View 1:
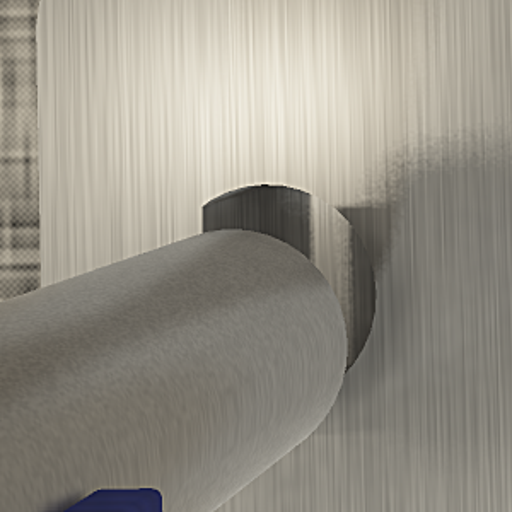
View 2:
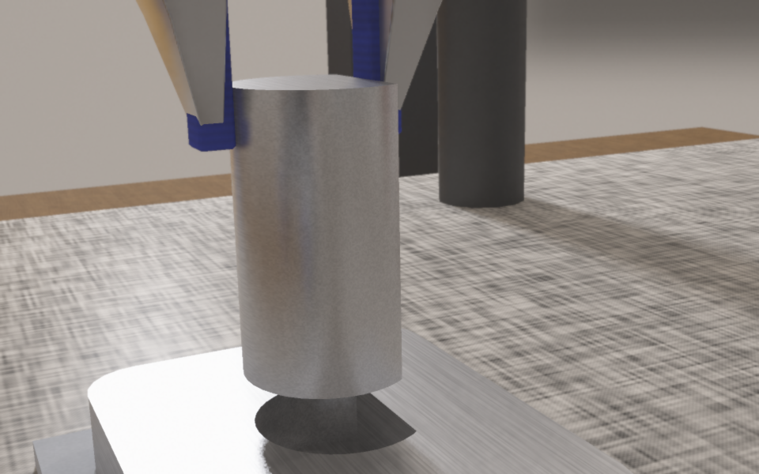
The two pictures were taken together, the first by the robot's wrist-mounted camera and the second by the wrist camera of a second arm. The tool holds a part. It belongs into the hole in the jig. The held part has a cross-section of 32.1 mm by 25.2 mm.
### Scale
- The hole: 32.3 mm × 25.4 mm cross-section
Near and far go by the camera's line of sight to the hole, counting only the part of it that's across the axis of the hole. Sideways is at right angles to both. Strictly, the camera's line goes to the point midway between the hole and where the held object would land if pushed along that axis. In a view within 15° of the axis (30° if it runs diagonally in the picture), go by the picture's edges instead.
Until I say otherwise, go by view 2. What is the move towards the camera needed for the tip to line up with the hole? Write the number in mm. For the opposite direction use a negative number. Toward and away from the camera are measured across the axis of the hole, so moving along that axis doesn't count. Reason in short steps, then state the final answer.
View 2: tip at (327, 364), hole at (340, 414)
View 1: tip at (231, 347), hole at (266, 295)
Let g be the gap along the axis, d the offset away from view 2's camera, and s the offset to the right in view 2
s ≈ -2.1 mm
In view 2 it looks 9.4 mm out along the axis: 0.91 g + 0.42 d = 9.4
In view 1 it looks 4.2 mm across the axis (down is positive): 0.68 d - 0.73 s = 4.2
Solving: g = 8.5 mm, d = 3.9 mm
Answer: 3.9
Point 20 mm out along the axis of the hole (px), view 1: (167, 344)
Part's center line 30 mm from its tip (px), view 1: (43, 449)
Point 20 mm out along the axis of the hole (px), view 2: (337, 313)
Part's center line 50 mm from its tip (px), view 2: (318, 100)
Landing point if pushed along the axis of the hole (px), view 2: (329, 406)
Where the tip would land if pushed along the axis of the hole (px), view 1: (269, 326)
